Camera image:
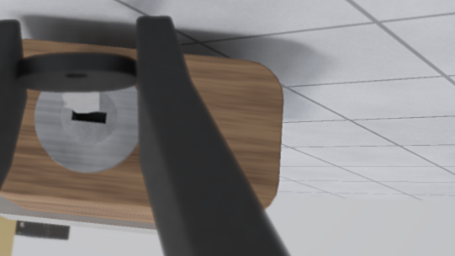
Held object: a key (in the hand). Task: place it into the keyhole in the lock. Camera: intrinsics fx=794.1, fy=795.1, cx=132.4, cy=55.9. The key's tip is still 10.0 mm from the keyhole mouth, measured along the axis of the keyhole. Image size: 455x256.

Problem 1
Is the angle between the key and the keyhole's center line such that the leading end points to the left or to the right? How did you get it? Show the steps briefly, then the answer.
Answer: Leading end at [82, 108]
50 mm back along its center line: [76, 64]
If it were straight, that would be at [60, 48]
The difference has a component of 16.0 px to the right
At about 5.79 px/mm, that's 16.0 / 5.79 = 2.8 mm
Its back end leans asin(2.8 / 50) = 3° that way, so its leading end points to the left
Final answer: Left
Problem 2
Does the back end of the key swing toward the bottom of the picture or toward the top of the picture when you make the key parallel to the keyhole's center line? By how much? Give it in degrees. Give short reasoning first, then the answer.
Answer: Leading end at [82, 108]
50 mm back along its center line: [76, 64]
If it were straight, that would be at [60, 48]
The difference has a component of 15.4 px toward the bottom of the picture
At about 5.6 px/mm, that's 15.4 / 5.6 = 2.8 mm
Its back end leans asin(2.8 / 50) = 3° that way, so its leading end points toward the top of the picture
Final answer: Up, 3°
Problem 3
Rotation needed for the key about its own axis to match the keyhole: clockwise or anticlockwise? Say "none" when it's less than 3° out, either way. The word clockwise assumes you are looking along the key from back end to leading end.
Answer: Clockwise
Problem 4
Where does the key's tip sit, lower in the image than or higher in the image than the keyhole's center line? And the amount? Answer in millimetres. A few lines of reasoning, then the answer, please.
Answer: Leading end at [82, 108], keyhole at [89, 116]
Gap along the axis ≈ 10.0 mm
Pushed straight in, it lands at [85, 116]
Its miss has a component of 0.1 px toward the top of the picture
Scale that way ≈ 4.01 px/mm
Offset = 0.1 / 4.01 = 0.0 mm
Final answer: 0.0 mm
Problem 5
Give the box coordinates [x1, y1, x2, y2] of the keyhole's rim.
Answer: [71, 109, 107, 123]
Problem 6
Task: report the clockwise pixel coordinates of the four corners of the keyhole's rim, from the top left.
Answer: [72, 109], [107, 112], [105, 123], [71, 120]
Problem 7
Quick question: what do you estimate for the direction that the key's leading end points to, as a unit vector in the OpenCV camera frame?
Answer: [-0.04, 0.21, 0.98]
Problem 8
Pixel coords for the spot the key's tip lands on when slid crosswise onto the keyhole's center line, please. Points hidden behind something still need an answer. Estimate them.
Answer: [86, 108]
